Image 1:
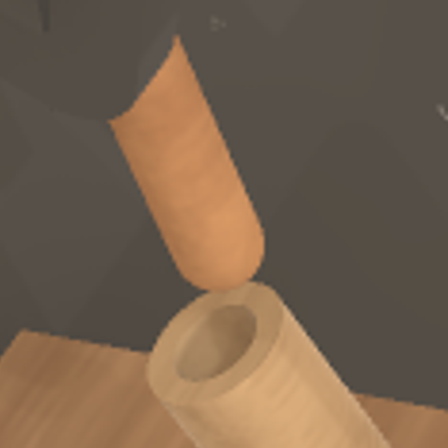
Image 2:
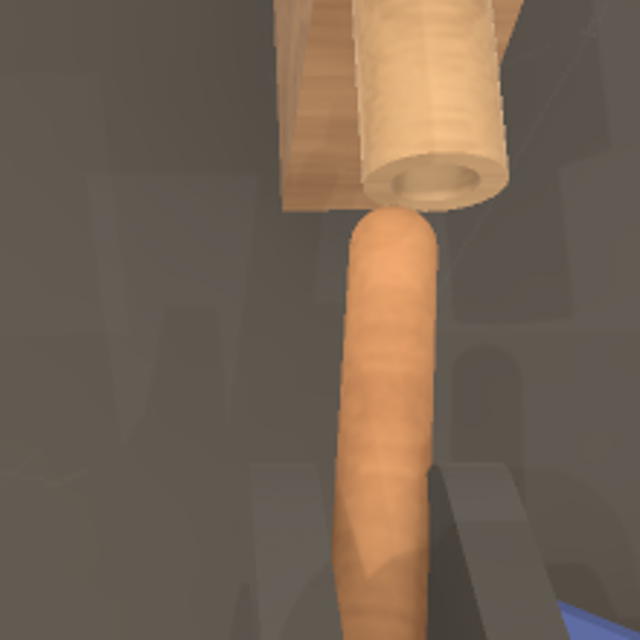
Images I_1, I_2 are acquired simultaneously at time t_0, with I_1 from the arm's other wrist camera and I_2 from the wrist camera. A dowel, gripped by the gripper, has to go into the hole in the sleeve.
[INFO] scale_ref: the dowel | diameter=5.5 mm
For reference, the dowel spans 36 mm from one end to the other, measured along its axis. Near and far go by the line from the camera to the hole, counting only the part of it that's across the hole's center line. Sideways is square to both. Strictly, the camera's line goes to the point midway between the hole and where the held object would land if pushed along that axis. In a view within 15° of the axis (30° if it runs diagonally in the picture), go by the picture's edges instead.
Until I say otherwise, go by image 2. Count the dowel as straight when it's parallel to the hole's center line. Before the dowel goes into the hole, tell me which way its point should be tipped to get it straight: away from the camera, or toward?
Toward
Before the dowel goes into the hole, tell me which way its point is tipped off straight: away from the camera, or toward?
Away
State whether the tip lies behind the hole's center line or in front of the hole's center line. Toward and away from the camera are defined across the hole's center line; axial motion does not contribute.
In front
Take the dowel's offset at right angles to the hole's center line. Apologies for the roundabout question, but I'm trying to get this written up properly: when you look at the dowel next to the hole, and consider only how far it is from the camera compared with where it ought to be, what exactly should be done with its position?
Move it farther from the camera
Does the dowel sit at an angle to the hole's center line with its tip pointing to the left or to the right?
Right
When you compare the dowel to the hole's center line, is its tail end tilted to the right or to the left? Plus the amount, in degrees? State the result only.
Left, 5°
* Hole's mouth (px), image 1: (214, 342)
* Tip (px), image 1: (232, 277)
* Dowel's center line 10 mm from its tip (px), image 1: (175, 151)
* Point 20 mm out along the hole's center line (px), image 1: (34, 110)
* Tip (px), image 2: (395, 212)
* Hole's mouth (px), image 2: (435, 183)
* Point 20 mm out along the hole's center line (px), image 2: (459, 484)
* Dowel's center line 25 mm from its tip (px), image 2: (378, 588)
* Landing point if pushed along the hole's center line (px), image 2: (392, 175)
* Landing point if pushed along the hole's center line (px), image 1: (254, 306)
